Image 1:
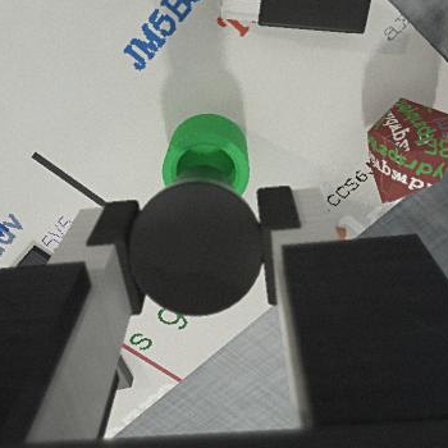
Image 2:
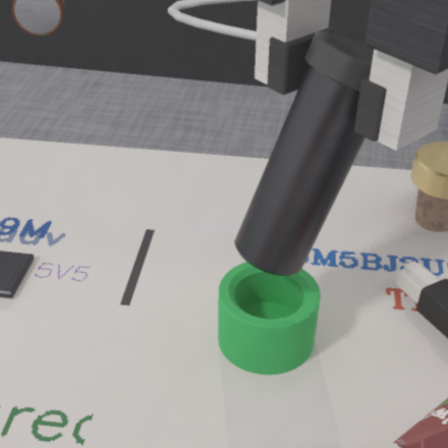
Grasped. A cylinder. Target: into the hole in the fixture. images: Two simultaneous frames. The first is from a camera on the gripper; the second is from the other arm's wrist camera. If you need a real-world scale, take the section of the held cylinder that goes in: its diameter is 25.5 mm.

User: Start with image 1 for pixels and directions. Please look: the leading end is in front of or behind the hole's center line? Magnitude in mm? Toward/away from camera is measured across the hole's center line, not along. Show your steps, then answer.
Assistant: Image 1: leading end at (202,197), hole at (205,174)
Image 2: leading end at (266,257), hole at (269,290)
Let g be the gap along the axis, d the offset away from image 1's camera, and s the offset to the right in image 1
s ≈ -0.3 mm
In image 1 it looks 9.0 mm out along the axis: 0.46 g + 0.89 d = 9.0
In image 2 it looks 11.5 mm out along the axis: 0.75 g - 0.36 d - 0.56 s = 11.5
Solving: g = 16.0 mm, d = 1.8 mm
Final answer: behind, 1.8 mm
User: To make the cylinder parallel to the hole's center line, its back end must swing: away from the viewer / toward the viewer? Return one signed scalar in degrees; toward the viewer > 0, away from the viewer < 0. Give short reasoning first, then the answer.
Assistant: If it were straight, the cylinder would be seen about 30° from end-on
It's seen about 9° from end-on
Its back end leans 30 - 9 = 21° toward the viewer, so its leading end points away from the viewer
Final answer: -21
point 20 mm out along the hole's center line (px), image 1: (202,198)
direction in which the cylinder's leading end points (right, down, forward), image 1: [-0.02, -0.02, 1.00]
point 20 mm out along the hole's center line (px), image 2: (272,247)
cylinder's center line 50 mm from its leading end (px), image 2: (325,127)
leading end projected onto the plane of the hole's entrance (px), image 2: (264,291)
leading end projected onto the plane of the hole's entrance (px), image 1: (204,178)
